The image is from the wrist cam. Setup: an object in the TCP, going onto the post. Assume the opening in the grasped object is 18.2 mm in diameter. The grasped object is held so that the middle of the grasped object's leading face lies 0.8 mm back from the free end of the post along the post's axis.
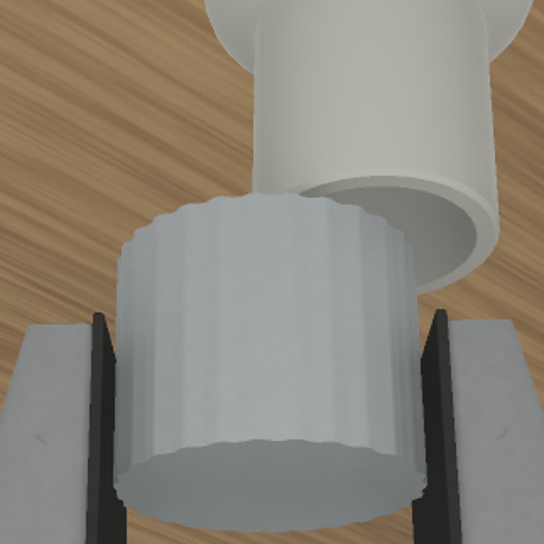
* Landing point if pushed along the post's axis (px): [266, 260]
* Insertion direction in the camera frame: [0.01, -0.93, 0.36]
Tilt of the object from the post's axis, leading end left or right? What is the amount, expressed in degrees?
1.3° left
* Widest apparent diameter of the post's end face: 247 px
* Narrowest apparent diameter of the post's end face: 129 px
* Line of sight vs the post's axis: 58.9°
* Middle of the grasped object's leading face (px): [266, 269]
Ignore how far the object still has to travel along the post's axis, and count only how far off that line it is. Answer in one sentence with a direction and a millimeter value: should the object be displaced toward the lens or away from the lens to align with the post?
It should be displaced 2.2 mm toward the lens.
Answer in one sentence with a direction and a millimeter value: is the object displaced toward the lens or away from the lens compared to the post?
It is displaced 2.2 mm away from the lens.
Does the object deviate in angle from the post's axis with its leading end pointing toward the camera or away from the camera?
Toward
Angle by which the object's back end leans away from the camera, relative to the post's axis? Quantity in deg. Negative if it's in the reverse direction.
2.9
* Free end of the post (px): [374, 243]
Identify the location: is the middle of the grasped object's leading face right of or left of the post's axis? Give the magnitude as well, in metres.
0.0079 m left
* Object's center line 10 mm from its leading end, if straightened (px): [264, 393]
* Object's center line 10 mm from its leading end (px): [268, 395]
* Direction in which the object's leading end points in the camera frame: [-0.01, -0.95, 0.32]
